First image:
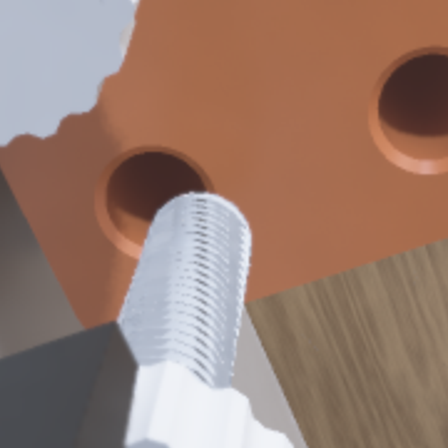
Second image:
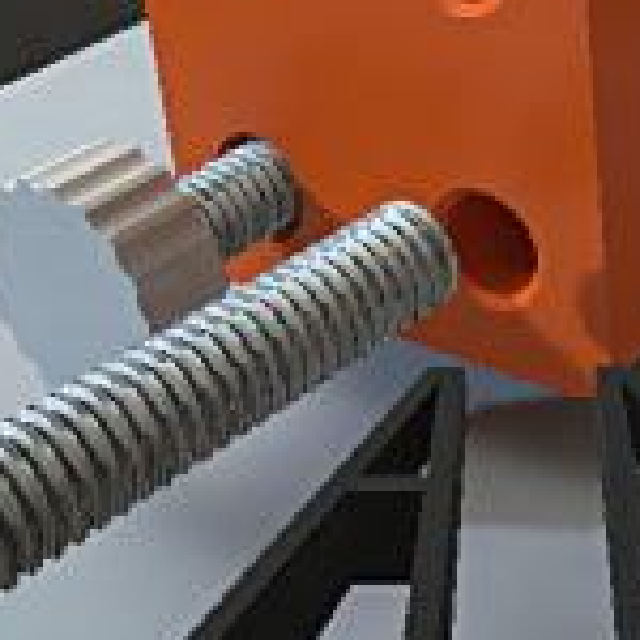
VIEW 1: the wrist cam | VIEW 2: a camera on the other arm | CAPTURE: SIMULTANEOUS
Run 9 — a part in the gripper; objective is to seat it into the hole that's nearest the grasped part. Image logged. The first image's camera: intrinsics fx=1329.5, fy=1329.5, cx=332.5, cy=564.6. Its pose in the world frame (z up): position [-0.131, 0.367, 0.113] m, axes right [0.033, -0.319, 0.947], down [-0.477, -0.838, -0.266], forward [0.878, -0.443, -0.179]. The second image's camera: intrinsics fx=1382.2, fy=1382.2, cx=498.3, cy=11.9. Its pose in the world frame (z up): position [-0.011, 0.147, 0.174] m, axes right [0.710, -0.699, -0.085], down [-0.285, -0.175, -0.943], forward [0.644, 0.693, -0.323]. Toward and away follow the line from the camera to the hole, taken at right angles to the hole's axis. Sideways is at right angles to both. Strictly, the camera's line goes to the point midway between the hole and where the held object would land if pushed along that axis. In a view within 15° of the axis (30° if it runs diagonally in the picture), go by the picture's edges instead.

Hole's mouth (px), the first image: (156, 205)
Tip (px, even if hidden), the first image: (201, 241)
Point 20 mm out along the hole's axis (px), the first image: (147, 248)
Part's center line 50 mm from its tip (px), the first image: (173, 349)
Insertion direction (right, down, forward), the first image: [-0.02, -0.62, 0.79]
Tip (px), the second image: (417, 251)
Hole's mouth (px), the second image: (484, 249)
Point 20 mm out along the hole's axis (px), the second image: (417, 300)
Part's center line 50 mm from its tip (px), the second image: (182, 395)
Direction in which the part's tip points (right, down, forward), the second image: [0.65, -0.30, 0.70]
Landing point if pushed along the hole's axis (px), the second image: (487, 202)
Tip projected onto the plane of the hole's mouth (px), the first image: (206, 198)

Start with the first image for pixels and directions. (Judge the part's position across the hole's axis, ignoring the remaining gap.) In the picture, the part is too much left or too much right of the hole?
Too much right

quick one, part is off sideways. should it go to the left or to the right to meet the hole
to the left

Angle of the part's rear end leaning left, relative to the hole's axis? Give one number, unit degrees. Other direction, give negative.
2.7

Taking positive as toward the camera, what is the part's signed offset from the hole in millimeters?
+4 mm

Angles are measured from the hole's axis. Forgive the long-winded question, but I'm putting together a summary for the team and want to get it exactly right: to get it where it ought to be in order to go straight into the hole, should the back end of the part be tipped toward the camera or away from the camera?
Away

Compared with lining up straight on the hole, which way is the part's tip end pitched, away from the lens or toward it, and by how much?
Away from the lens, 4.3°
